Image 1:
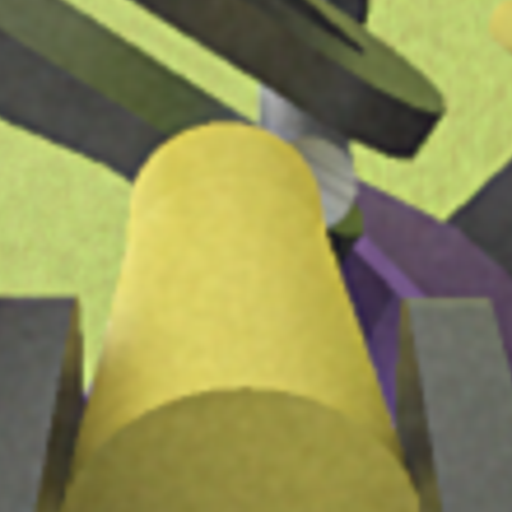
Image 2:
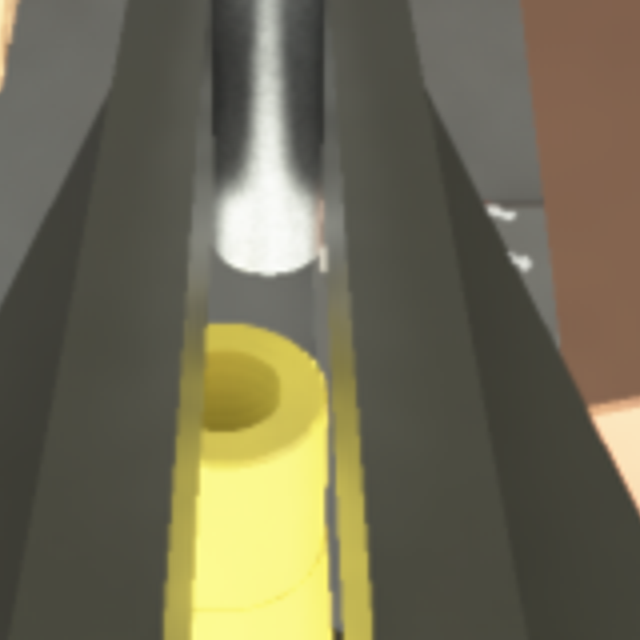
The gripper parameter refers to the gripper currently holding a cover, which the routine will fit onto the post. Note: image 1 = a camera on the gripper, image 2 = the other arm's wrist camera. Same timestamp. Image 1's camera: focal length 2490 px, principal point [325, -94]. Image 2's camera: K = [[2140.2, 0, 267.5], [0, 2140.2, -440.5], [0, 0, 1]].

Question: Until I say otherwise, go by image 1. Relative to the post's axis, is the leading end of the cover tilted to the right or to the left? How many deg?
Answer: 1.3 deg left
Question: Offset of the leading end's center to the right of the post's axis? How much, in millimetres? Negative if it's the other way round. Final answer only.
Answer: -6.1
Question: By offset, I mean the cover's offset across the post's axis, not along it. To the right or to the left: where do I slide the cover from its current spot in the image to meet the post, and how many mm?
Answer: To the right, 6.1 mm
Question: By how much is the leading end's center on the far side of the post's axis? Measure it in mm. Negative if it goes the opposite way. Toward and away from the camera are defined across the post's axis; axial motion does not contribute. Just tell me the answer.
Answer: -0.5
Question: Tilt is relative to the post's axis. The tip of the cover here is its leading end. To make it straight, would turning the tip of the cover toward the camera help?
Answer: No
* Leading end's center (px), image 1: [226, 213]
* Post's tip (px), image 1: [307, 184]
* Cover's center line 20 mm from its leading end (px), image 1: [230, 322]
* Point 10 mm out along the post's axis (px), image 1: [310, 226]
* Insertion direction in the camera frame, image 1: [-0.03, -0.20, 0.98]
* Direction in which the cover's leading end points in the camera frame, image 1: [-0.05, -0.23, 0.97]
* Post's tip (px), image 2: [268, 240]
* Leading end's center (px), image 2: [223, 389]
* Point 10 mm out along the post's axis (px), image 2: [268, 365]
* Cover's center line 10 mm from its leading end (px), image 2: [221, 510]
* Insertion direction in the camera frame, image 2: [0.00, -0.96, -0.29]
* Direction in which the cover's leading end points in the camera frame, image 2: [0.02, -0.94, -0.33]
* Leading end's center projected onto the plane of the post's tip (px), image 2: [222, 288]
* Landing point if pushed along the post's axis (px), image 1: [227, 180]
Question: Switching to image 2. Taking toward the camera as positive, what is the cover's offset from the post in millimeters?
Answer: 5.3 mm
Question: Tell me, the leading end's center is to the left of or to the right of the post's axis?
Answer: Left
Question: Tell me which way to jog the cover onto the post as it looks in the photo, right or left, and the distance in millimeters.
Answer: Right, 3.1 millimeters
